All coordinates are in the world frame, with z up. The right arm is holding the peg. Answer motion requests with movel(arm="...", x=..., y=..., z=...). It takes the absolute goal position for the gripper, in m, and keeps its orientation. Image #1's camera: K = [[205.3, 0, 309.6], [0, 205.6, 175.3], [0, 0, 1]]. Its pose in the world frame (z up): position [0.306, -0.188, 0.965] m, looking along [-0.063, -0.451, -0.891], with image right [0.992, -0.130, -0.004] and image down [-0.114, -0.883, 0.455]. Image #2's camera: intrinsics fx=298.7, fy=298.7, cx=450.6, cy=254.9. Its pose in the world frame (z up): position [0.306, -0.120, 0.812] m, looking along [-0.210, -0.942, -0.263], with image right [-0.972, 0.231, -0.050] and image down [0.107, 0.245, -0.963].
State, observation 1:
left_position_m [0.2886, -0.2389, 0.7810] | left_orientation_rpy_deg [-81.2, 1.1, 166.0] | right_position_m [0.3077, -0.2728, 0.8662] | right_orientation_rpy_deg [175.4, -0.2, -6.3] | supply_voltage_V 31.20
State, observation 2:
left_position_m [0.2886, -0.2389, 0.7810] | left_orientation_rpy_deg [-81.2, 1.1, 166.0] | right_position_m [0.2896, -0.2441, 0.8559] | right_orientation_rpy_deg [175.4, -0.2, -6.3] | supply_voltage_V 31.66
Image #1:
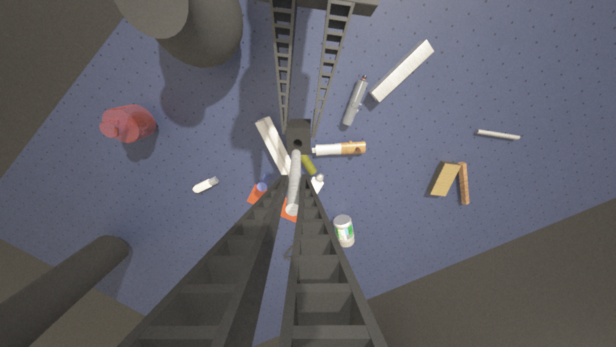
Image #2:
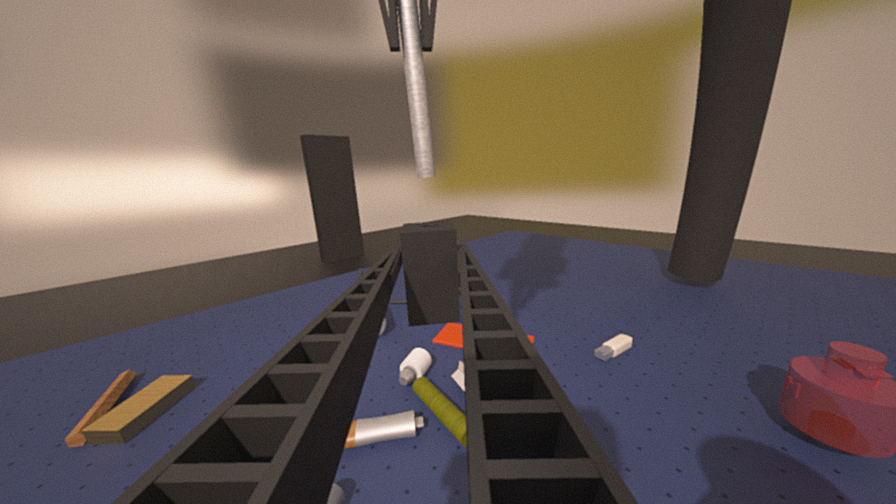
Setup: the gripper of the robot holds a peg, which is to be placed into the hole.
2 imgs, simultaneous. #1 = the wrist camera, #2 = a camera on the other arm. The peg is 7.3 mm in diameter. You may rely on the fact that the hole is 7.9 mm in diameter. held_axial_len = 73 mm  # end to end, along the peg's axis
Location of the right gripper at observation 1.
[0.3077, -0.2728, 0.8662]
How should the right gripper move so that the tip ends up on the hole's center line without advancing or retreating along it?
movel(arm="right", x=0.2898, y=-0.2425, z=0.8559)
